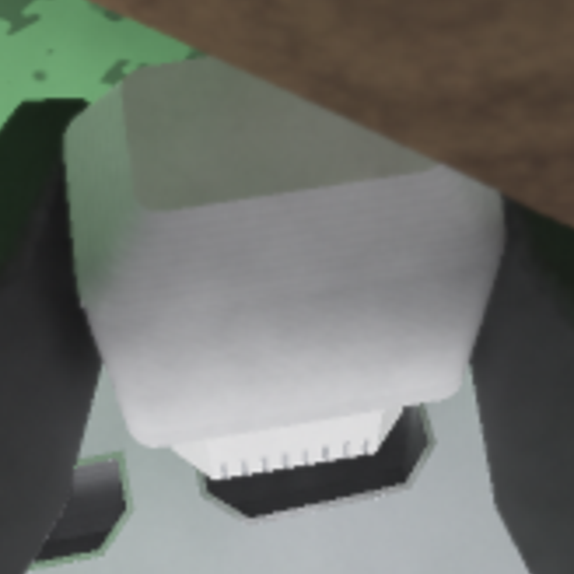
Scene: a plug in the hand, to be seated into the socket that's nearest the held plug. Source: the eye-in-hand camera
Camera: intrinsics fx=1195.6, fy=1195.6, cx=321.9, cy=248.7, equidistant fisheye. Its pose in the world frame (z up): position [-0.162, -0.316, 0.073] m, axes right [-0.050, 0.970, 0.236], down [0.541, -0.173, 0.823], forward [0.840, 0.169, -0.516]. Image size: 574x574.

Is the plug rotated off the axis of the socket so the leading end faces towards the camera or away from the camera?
Away

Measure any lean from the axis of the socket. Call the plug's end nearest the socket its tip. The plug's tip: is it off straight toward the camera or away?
Away, by 3.2°.

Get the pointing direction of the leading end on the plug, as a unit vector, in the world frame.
[1.00, 0.05, -0.06]

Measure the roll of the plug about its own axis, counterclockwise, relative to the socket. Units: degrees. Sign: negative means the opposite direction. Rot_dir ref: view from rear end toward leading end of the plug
-2.9

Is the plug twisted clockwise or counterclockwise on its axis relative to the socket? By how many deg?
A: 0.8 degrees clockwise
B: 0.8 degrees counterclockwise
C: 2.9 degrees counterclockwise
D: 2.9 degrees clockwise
D

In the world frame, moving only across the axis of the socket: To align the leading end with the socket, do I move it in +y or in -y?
+y

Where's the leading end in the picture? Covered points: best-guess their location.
(286, 424)

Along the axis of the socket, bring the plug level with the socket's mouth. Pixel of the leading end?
(288, 446)

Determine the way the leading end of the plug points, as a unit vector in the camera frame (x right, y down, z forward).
[-0.02, 0.48, 0.88]

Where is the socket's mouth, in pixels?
(316, 459)

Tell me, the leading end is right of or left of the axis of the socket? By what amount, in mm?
Left, 2.4 mm

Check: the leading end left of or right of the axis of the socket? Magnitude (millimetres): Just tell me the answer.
Left, 2.4 mm

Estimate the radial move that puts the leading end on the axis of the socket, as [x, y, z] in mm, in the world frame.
[-0.1, 2.1, 1.7]

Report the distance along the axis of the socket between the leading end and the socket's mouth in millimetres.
4.7 mm

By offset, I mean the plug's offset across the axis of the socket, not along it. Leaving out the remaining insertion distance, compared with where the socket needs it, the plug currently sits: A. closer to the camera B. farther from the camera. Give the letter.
B
